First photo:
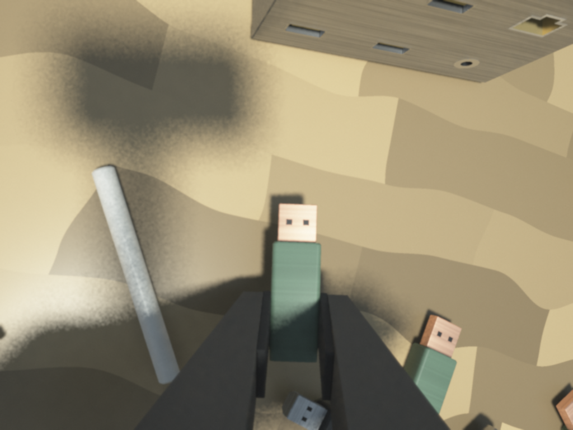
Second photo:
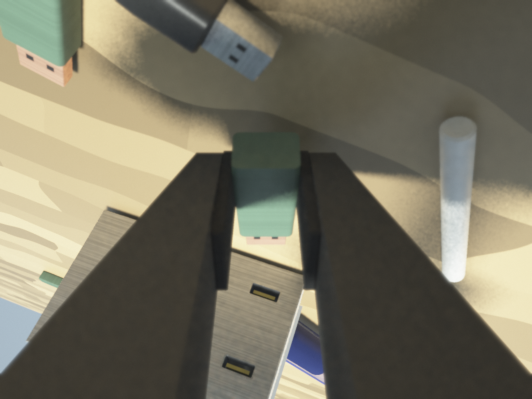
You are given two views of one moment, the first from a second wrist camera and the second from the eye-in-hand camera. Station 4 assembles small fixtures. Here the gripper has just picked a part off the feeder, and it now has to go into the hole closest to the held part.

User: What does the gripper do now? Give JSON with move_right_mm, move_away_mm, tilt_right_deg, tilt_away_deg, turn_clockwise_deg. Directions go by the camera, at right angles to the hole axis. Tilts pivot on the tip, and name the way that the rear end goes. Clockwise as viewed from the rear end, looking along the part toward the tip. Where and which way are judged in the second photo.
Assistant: {"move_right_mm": -0.1, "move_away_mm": 0.0, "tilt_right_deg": 0, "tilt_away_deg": 1, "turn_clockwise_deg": 19}
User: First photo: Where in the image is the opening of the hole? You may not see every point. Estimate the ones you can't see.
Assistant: [305, 30]
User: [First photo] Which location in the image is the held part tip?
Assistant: [298, 204]
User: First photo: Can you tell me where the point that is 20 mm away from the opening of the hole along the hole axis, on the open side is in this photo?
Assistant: [302, 90]
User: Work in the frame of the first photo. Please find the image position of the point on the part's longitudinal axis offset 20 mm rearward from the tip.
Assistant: [296, 268]
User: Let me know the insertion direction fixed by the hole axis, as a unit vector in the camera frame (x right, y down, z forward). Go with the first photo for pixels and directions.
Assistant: [0.04, -1.00, 0.07]
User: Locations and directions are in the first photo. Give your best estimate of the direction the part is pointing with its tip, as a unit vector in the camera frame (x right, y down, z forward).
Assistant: [0.03, -1.00, 0.08]
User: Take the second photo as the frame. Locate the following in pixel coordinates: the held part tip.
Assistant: [265, 238]
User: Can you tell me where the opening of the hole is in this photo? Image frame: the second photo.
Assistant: [264, 292]
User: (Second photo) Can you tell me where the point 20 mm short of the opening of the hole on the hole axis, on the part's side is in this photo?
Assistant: [265, 277]
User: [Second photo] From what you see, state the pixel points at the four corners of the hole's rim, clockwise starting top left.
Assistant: [253, 282], [280, 291], [276, 302], [249, 293]
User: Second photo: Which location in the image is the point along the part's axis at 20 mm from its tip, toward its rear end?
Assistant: [265, 209]
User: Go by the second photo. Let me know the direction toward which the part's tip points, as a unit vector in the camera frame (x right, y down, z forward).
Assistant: [0.00, 0.47, 0.88]
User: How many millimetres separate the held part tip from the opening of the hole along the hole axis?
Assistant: 57 mm
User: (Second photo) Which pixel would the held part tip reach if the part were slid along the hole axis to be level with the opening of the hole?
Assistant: [265, 292]
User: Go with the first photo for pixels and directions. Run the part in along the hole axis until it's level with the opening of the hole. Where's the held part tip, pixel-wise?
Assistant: [304, 30]
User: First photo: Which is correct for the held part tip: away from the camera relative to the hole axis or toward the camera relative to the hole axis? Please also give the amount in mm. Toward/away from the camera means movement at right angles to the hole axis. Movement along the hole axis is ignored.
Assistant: 0 mm
